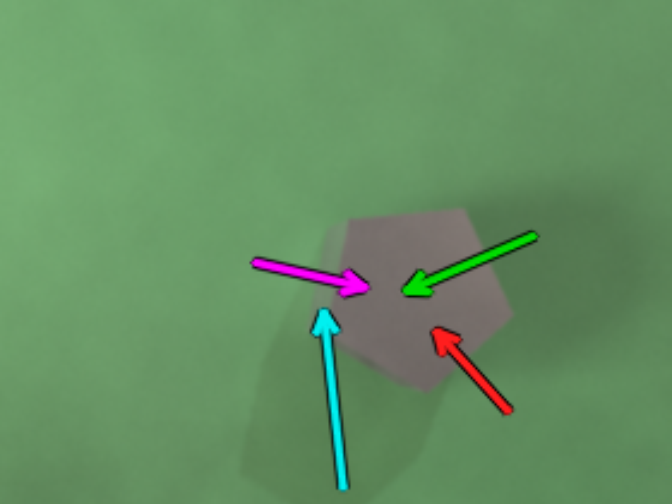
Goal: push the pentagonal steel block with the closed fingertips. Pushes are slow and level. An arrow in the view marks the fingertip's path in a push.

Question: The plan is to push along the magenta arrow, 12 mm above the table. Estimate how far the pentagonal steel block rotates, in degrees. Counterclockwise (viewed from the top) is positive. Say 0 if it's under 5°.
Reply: 0
